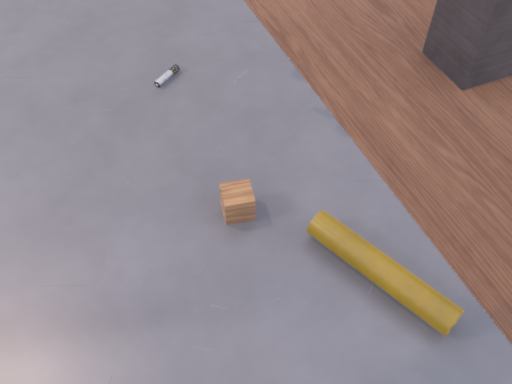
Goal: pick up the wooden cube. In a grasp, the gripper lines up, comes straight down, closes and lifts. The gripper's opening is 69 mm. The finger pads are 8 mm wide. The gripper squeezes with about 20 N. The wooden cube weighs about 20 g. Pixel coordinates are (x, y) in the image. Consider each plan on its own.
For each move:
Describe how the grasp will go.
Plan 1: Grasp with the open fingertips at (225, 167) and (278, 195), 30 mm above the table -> It slips out as the fingers close.
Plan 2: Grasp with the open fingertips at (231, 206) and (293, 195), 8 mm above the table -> A finger hits the wooden cube on the way in.
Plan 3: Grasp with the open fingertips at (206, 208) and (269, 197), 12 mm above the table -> It's held firmly, and lifts cleanly.
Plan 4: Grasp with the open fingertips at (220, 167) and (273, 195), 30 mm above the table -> It slips out as the fingers close.
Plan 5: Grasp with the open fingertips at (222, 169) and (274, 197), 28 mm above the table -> It slips out as the fingers close.
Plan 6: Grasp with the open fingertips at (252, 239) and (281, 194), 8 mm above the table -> The fingers miss it, and close on air.
